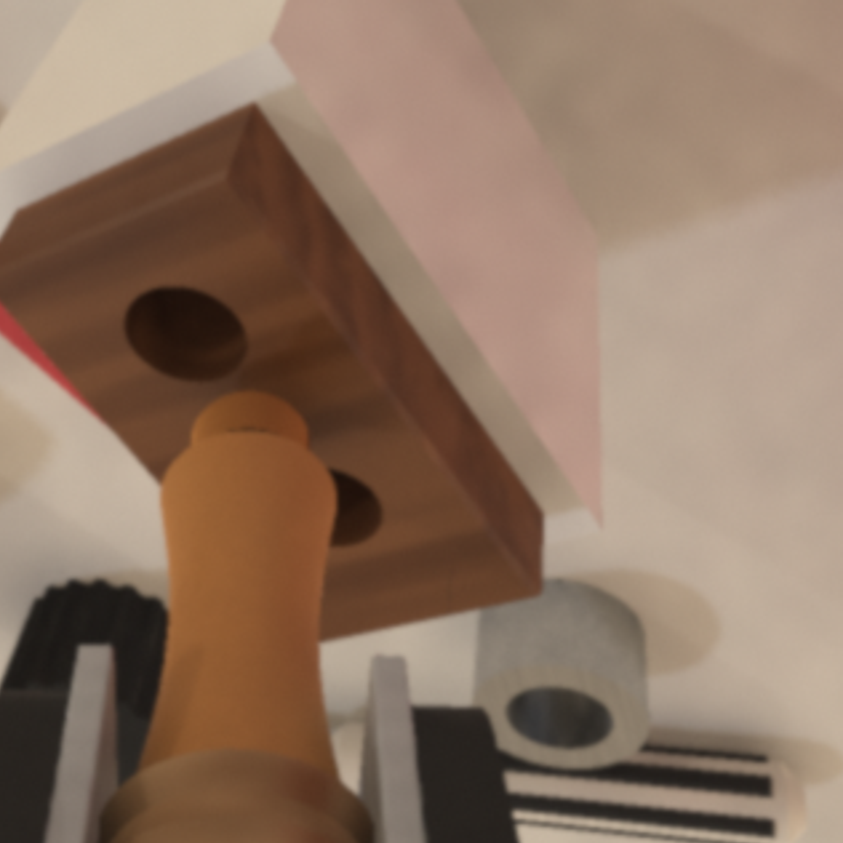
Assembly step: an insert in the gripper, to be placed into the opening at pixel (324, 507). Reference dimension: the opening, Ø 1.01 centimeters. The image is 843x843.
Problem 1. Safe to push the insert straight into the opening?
No. Tilt the insert's rear end 9 degrees left and 11 degrees away from the camera, pivoting on its tip. Shift the insert 7.3 mm right and 10.0 mm away from the camera. Then guide it straight in.

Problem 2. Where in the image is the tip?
[250, 436]

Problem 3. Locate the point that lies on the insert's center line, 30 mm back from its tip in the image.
[239, 760]

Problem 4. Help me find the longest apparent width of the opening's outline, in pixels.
118 px

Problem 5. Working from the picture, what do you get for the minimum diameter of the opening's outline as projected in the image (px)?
77 px

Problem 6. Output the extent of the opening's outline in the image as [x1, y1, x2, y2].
[266, 466, 382, 546]

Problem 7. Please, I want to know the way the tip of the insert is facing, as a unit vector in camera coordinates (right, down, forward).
[0.02, -0.45, 0.90]

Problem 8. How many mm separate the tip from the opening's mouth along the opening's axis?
3.2 mm

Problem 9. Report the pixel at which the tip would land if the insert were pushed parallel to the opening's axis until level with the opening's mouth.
[258, 407]
